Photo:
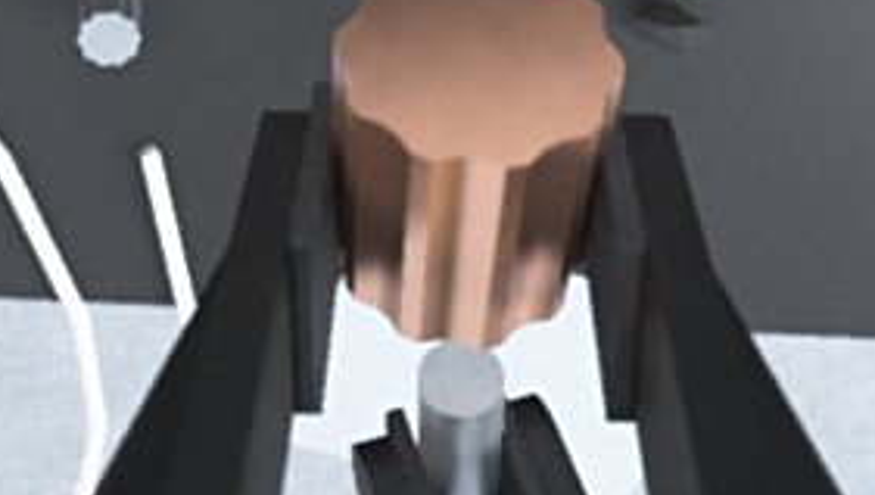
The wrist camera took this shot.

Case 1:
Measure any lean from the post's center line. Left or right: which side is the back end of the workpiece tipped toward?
Right
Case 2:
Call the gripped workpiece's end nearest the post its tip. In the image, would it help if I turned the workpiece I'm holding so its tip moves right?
Yes
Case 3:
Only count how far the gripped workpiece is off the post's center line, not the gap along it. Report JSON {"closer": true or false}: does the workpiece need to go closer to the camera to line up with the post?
{"closer": false}
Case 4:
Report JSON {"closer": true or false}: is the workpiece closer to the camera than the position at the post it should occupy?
{"closer": true}
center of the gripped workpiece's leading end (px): (457,241)
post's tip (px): (460,377)
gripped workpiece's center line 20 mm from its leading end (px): (477,57)
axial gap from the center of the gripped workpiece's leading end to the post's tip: 21 mm
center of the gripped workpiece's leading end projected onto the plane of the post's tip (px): (454,392)
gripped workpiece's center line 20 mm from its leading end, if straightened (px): (461,50)
